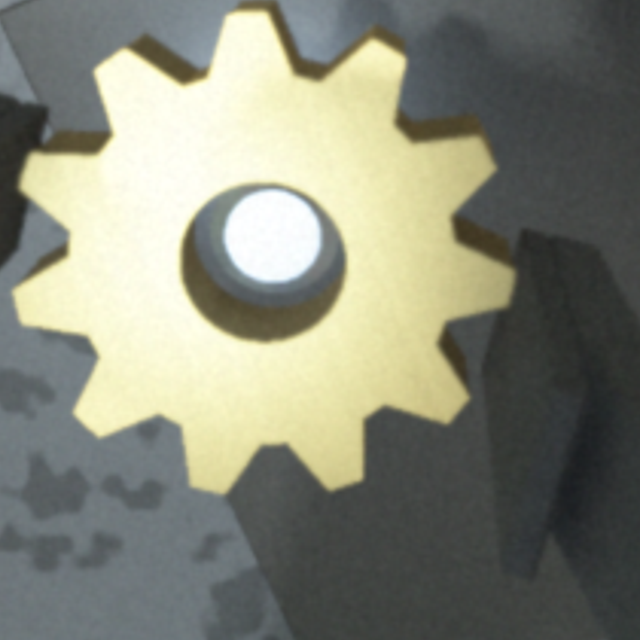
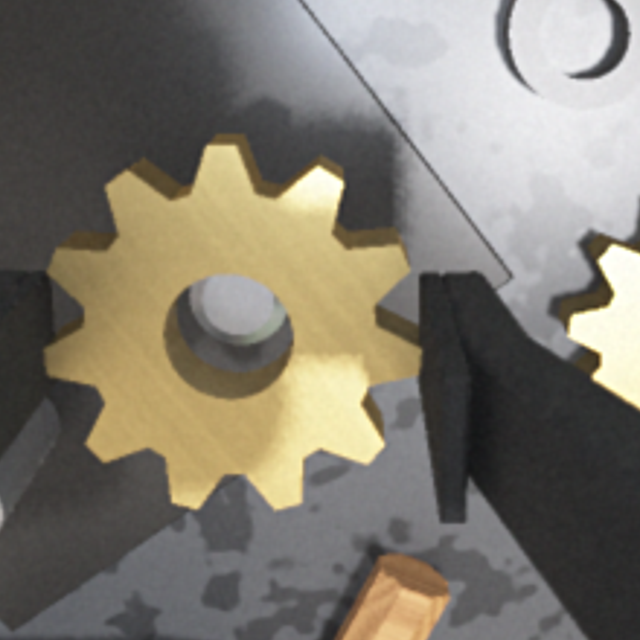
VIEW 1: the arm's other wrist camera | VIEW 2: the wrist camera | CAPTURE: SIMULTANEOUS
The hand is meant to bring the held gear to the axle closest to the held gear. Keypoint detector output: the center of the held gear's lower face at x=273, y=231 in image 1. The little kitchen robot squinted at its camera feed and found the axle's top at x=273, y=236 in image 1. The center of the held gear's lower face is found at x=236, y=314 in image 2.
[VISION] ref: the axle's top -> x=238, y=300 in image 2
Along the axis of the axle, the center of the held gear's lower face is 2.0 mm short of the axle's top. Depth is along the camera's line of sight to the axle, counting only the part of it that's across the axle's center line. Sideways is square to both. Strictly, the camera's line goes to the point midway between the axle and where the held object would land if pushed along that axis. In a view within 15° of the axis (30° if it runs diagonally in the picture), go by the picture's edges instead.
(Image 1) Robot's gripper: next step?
Move the held gear 1 mm away from the camera. Then push it straight on.
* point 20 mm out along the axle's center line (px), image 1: x=249, y=304
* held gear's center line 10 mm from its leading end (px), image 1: x=262, y=262
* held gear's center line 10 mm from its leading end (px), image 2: x=228, y=337
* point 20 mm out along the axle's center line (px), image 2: x=220, y=348
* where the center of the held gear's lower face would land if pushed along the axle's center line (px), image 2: x=238, y=309
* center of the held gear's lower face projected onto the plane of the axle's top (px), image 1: x=275, y=225

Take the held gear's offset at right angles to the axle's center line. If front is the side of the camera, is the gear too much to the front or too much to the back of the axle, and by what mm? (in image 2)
Too much to the back, 1 mm.

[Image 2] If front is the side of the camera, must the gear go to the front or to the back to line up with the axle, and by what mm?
To the front, 1 mm.

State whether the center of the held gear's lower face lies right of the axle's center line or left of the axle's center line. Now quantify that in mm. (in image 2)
0 mm
